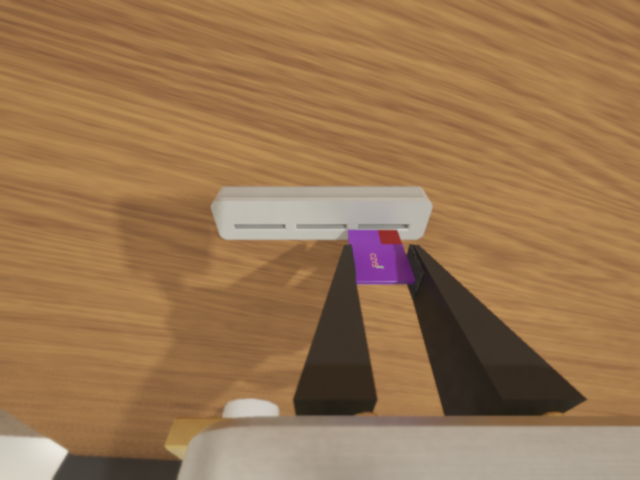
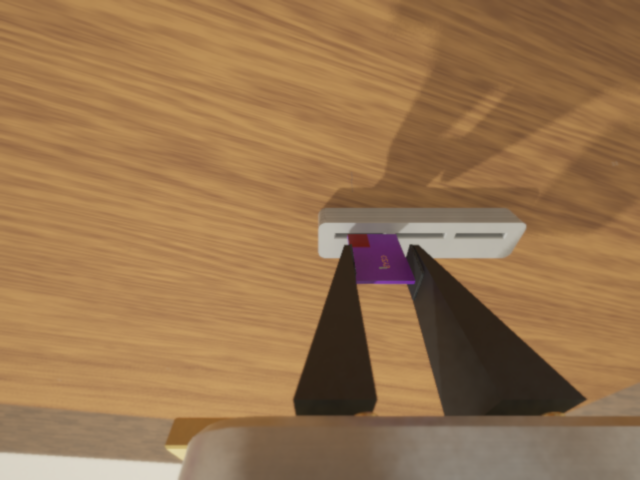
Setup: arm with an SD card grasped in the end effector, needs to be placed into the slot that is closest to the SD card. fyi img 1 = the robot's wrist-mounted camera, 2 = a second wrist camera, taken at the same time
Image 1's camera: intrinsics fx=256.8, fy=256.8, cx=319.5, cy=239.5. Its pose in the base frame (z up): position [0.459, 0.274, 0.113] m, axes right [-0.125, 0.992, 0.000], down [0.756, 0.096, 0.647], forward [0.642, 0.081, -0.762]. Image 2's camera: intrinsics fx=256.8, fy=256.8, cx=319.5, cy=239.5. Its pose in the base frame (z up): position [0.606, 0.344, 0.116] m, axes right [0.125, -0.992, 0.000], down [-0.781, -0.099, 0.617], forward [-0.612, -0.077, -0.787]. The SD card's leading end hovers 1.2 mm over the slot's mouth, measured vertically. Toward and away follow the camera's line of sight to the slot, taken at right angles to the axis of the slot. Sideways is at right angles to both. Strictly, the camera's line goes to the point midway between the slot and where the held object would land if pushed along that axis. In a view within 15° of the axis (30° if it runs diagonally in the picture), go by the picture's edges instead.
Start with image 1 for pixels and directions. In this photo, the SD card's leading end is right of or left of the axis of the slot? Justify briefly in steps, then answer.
Leading end at (372, 230), slot at (383, 227)
Gap along the axis ≈ 1.2 mm
Pushed straight in, it lands at (371, 229)
Its miss has a component of 11.4 px left
Scale that way ≈ 2.1 px/mm
Offset = 11.4 / 2.1 = 5.4 mm
=> Left
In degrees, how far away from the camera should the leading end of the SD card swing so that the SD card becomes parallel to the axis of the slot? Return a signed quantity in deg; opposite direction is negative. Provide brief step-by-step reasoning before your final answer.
If it were straight, the SD card would be seen about 40° from end-on
It's seen about 41° from end-on
Its back end leans 41 - 40 = 1° away from the camera, so its leading end points toward the camera
=> 1
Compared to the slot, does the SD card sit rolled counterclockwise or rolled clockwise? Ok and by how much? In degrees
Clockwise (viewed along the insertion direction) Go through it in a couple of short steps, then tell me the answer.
Across its leading end, its midline runs from (347, 230) to (396, 230)
Matched to the slot, that would run from (347, 230) to (396, 230)
So it's rolled about 0°
=> 0°
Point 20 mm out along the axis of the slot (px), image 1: (391, 255)
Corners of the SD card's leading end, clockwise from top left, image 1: (347, 229), (397, 229), (396, 232), (347, 232)
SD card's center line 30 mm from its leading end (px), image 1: (383, 279)
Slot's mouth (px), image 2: (360, 235)
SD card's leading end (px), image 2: (371, 235)
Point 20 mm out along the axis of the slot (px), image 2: (365, 263)
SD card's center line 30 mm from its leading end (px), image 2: (383, 279)
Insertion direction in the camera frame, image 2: [0.00, -0.62, 0.79]
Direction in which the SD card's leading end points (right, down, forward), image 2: [0.00, -0.59, 0.81]
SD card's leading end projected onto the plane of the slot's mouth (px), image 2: (371, 234)
